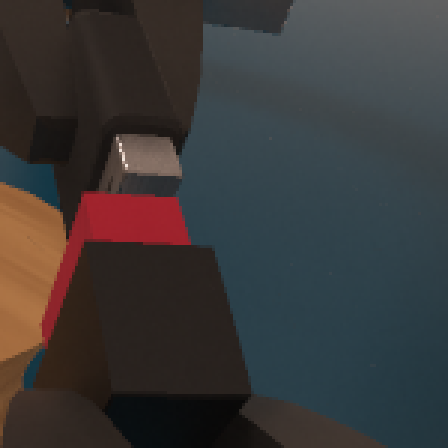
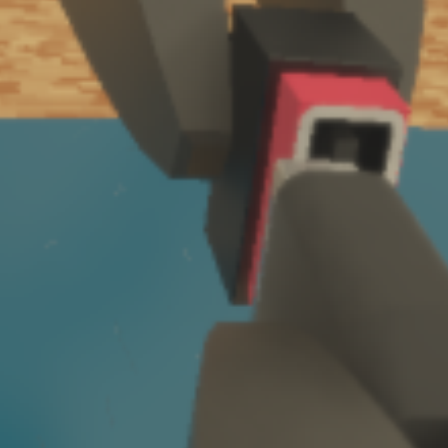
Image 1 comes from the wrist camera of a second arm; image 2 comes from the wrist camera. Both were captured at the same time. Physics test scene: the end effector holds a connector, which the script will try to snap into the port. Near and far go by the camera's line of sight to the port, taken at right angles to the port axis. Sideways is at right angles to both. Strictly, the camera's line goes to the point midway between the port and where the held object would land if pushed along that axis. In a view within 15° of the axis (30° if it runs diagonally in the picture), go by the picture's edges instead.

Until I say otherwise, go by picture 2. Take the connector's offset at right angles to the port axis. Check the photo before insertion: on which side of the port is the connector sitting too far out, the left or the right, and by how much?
The left, 5 mm
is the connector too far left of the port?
yes
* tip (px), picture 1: [132, 232]
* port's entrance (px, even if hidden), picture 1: [103, 265]
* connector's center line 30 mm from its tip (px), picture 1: [88, 70]
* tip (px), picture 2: [296, 267]
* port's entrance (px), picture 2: [335, 226]
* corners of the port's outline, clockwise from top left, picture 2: [313, 116], [395, 122], [353, 324], [277, 322]
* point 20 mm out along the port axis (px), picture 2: [401, 348]
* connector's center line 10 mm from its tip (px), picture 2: [325, 330]
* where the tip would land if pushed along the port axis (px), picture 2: [281, 234]
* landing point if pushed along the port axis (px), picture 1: [142, 272]
